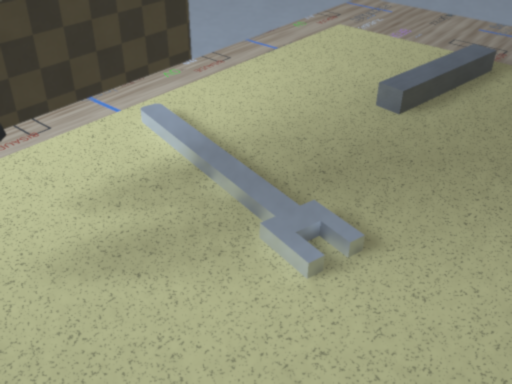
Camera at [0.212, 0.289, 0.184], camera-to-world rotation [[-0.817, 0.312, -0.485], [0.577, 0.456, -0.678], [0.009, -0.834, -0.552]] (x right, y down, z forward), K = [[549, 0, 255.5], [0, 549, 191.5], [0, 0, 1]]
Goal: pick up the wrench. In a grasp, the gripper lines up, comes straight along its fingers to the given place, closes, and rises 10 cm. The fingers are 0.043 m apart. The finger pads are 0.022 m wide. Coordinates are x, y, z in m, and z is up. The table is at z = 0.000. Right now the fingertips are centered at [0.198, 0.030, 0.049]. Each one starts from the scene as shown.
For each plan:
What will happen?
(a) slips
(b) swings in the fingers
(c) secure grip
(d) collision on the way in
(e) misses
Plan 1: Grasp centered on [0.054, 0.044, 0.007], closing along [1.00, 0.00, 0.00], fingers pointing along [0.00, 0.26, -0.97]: c
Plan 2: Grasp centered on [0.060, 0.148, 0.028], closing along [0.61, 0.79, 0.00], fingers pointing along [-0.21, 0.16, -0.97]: e
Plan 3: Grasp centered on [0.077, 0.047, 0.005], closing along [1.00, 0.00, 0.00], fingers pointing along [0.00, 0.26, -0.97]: d
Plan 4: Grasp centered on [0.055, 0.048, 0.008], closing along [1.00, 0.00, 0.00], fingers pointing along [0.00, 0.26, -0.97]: c
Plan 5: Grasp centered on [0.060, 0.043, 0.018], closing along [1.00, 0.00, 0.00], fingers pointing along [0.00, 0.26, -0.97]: e
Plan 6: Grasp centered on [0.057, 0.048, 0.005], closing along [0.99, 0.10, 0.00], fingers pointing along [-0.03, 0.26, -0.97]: c
